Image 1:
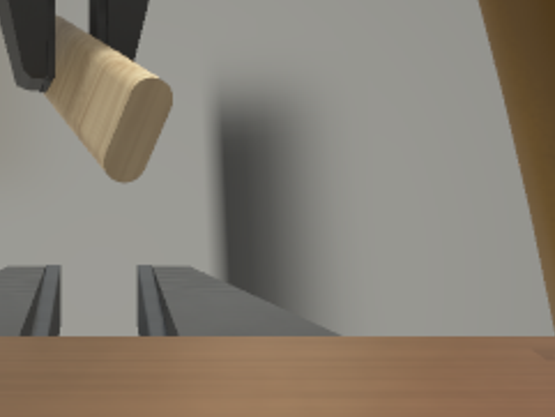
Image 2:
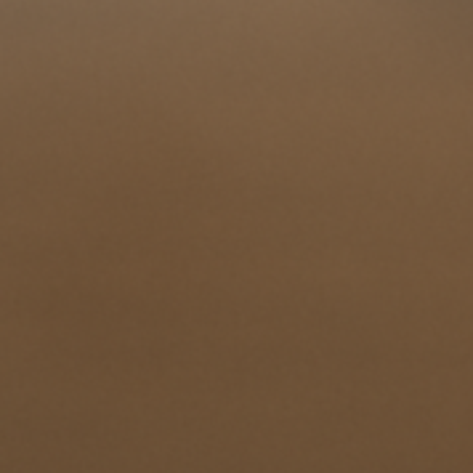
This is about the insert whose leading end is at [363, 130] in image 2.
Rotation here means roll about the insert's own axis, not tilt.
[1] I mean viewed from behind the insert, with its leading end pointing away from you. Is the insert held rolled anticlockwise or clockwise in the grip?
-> Anticlockwise
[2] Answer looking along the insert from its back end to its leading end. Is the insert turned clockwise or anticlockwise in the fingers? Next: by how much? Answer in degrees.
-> 15 degrees anticlockwise
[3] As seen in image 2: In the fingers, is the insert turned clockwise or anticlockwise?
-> Anticlockwise
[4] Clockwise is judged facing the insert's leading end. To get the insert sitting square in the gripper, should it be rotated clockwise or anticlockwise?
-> Anticlockwise
